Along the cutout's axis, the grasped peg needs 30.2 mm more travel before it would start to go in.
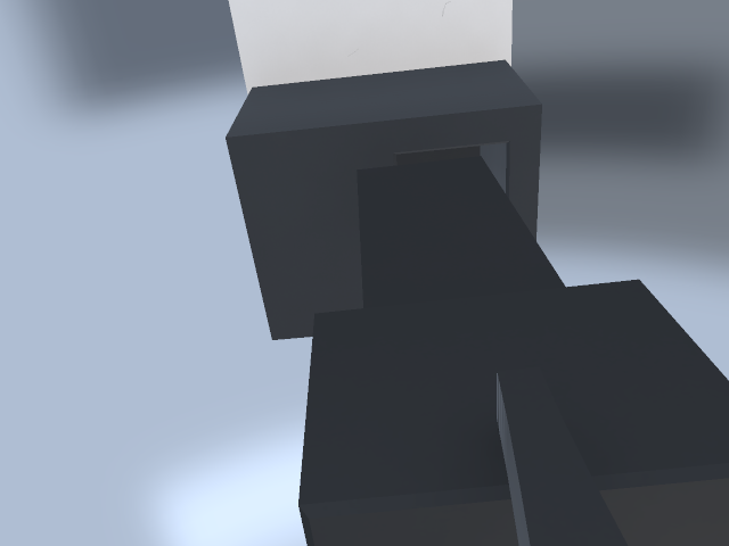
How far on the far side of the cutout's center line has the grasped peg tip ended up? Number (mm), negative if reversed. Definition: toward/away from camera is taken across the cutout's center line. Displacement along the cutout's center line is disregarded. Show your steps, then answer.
Tip at (422, 218), cutout at (453, 199)
Gap along the axis ≈ 30.2 mm
Pushed straight in, it lands at (414, 179)
Its miss has a component of 29.6 px toward the camera
Scale that way ≈ 2.63 px/mm
Offset = 29.6 / 2.63 = 11.3 mm
Final answer: -11.3

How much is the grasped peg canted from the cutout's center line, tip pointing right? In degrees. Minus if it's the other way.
-2

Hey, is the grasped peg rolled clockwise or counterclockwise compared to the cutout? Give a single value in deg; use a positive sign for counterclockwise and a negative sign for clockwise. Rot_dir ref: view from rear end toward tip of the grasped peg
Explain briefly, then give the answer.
Across its tip, its midline runs from (367, 224) to (477, 212)
Matched to the cutout, that would run from (367, 224) to (477, 212)
So it's rolled about 0°
Final answer: 0

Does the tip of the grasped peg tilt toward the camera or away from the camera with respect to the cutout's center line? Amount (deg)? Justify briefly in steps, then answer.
Tip at (422, 218)
50 mm back along its center line: (445, 301)
If it were straight, that would be at (440, 315)
The difference has a component of 11.6 px toward the camera
At about 3.5 px/mm, that's 11.6 / 3.5 = 3.3 mm
Its rear end leans asin(3.3 / 50) = 4° that way, so its tip points away from the camera
Final answer: 4 degrees away
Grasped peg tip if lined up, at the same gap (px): (465, 241)
